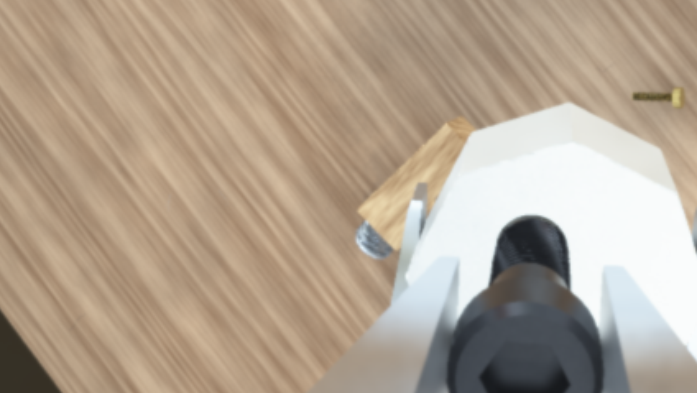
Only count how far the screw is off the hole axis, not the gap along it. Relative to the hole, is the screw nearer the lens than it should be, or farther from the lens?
Nearer
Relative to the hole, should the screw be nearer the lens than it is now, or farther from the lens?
Farther
